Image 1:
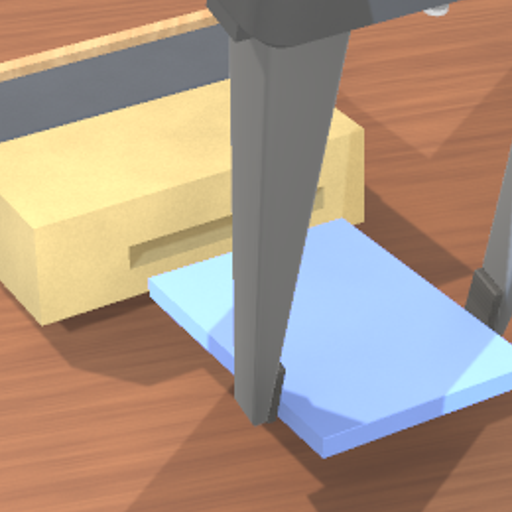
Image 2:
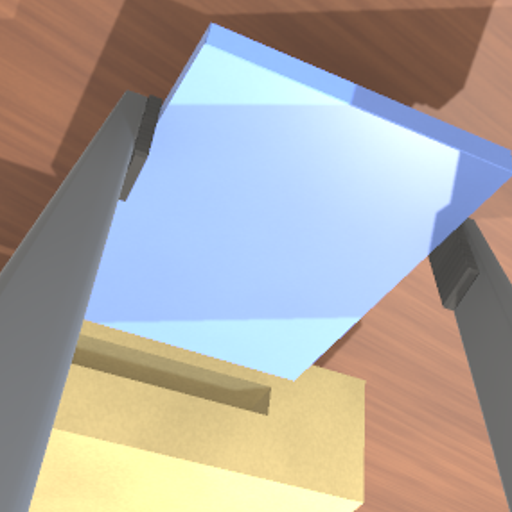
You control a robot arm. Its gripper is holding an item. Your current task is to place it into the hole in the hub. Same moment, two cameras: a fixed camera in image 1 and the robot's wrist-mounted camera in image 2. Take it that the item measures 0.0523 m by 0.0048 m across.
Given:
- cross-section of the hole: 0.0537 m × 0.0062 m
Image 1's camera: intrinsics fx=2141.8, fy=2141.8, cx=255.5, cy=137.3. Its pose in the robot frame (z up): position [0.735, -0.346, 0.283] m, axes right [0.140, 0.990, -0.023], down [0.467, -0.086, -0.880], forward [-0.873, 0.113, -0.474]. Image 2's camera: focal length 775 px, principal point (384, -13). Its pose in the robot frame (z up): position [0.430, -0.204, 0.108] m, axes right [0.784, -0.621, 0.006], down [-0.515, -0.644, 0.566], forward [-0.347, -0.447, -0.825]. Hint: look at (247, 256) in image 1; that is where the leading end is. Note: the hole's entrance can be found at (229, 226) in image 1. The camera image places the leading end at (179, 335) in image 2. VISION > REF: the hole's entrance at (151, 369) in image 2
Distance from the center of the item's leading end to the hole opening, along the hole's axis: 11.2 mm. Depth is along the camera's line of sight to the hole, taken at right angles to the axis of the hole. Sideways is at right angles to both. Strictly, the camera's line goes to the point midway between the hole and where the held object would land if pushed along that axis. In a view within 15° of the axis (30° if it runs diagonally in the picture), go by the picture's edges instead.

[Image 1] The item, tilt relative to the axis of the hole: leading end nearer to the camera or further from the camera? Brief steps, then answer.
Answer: Leading end at (247, 256)
50 mm back along its center line: (359, 349)
If it were straight, that would be at (362, 357)
The difference has a component of 7.4 px nearer to the camera
At about 3.22 px/mm, that's 7.4 / 3.22 = 2.3 mm
Its back end leans asin(2.3 / 50) = 3° that way, so its leading end points further from the camera
Answer: Further

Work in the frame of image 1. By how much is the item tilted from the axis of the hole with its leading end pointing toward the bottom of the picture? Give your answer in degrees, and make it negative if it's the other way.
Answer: 1

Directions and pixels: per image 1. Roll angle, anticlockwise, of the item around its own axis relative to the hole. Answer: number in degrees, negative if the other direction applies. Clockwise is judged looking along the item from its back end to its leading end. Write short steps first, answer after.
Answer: Across its leading end, its midline runs from (148, 287) to (342, 226)
Matched to the hole, that would run from (148, 287) to (342, 226)
So it's rolled about 0°
Answer: 0

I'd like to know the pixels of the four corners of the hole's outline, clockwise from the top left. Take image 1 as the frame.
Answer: (128, 246), (324, 185), (324, 207), (130, 269)

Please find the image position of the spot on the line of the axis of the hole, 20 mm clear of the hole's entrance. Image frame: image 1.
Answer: (271, 263)

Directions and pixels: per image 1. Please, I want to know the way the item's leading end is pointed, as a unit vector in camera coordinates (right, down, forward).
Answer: [-0.49, -0.36, 0.79]

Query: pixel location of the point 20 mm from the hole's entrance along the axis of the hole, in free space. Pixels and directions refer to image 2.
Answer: (186, 320)

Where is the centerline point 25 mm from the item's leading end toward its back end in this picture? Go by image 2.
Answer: (228, 275)

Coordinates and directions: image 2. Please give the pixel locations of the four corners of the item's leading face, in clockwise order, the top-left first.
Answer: (56, 286), (296, 358), (293, 381), (47, 309)

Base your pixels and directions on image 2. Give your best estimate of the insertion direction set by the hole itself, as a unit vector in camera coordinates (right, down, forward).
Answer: [-0.49, 0.72, 0.49]

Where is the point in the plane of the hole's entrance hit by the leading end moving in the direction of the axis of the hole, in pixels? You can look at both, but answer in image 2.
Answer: (159, 361)

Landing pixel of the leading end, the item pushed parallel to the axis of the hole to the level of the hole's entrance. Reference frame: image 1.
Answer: (224, 235)

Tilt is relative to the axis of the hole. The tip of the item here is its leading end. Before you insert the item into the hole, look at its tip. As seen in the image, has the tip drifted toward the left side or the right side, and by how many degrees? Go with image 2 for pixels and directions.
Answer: The left side, 2 degrees
